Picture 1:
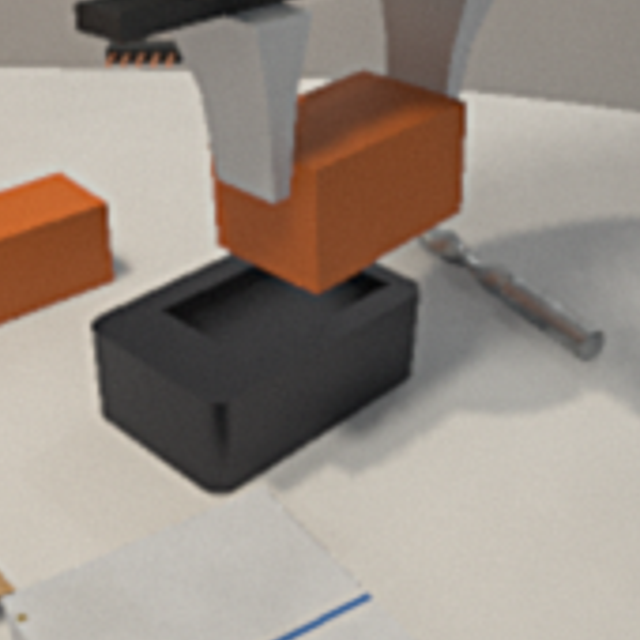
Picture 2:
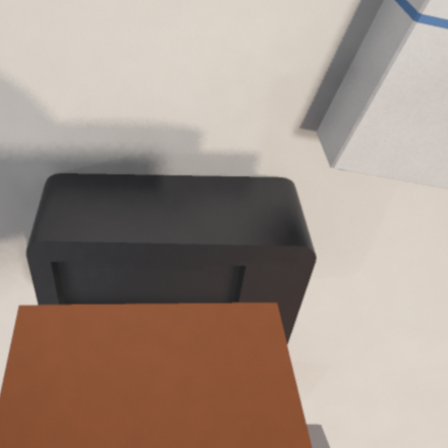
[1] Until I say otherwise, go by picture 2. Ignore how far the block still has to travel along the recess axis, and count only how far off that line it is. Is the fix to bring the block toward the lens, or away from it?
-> Away from the lens, 23 mm.

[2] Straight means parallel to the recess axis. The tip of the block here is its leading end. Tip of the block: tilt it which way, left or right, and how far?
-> 2.3° to the right

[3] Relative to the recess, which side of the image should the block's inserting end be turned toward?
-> Right
